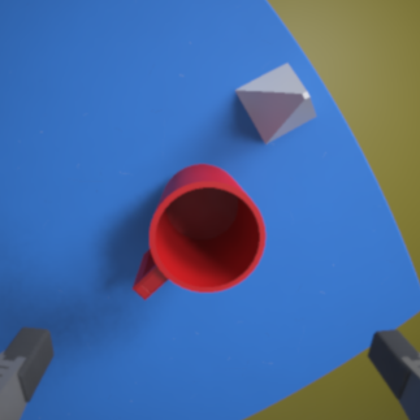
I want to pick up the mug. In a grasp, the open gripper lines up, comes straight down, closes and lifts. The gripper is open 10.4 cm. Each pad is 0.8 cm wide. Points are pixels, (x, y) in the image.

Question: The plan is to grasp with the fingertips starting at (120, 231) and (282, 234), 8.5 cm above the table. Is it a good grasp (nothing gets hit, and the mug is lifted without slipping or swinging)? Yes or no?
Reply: Yes
